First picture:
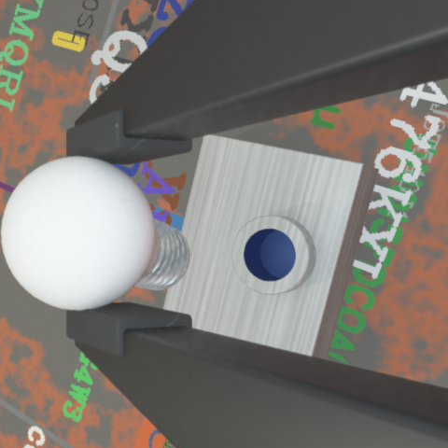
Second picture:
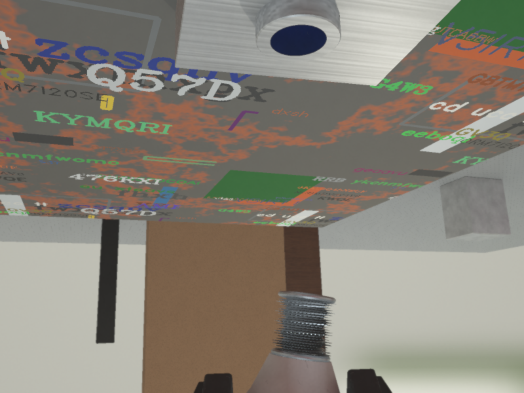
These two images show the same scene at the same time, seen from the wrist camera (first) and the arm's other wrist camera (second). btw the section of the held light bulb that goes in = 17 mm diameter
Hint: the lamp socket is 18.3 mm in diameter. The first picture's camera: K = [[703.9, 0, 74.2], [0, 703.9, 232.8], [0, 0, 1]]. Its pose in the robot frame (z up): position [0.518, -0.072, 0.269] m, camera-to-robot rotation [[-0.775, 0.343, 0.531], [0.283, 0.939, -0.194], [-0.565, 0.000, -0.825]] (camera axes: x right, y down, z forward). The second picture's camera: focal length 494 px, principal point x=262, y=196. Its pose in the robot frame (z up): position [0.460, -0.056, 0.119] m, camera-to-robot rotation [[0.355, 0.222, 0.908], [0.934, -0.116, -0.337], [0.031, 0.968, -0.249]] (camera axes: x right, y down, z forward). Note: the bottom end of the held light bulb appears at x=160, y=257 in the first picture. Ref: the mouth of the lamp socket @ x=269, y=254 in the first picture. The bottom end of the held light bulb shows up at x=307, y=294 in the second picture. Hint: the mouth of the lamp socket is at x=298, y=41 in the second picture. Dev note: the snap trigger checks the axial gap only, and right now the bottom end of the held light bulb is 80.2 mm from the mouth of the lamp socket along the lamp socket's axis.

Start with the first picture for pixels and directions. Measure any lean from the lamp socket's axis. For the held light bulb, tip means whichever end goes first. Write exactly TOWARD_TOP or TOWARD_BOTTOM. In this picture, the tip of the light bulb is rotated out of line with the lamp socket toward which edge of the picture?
TOWARD_BOTTOM

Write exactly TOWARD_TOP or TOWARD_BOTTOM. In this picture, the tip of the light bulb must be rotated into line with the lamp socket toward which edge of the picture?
TOWARD_TOP
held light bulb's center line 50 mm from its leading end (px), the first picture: x=38, y=221
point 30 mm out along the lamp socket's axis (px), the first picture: x=236, y=257
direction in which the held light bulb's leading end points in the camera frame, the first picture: [0.57, 0.16, 0.81]
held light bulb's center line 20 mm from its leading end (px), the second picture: x=298, y=368
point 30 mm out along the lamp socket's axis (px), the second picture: x=303, y=128
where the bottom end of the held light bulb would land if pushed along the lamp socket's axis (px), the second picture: x=293, y=41
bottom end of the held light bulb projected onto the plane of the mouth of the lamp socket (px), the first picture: x=269, y=250
